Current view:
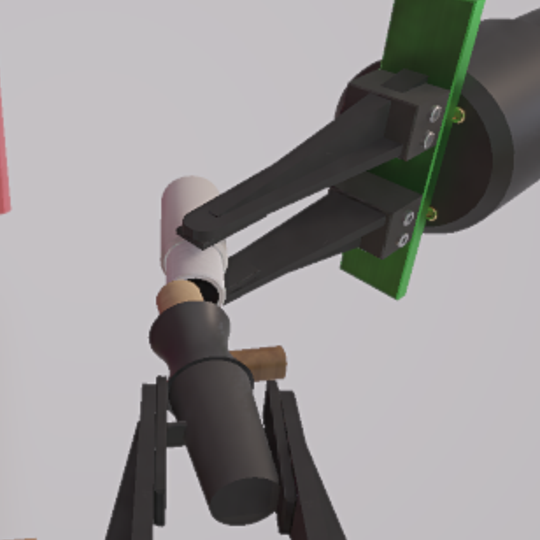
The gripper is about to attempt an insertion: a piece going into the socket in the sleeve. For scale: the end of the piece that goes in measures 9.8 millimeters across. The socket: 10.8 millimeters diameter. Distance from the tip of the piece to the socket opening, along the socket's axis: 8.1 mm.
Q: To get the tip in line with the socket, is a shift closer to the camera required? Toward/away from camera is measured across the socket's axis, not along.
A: no
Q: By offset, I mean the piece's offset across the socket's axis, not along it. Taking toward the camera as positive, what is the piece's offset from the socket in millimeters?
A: 7 mm
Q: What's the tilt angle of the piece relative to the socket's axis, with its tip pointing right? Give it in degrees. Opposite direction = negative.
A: -12
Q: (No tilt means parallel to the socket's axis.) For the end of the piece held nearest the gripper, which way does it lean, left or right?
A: right
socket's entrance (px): (195, 296)
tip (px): (177, 297)
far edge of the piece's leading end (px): (178, 313)
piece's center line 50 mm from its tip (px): (245, 501)
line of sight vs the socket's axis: 40°
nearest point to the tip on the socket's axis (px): (196, 320)
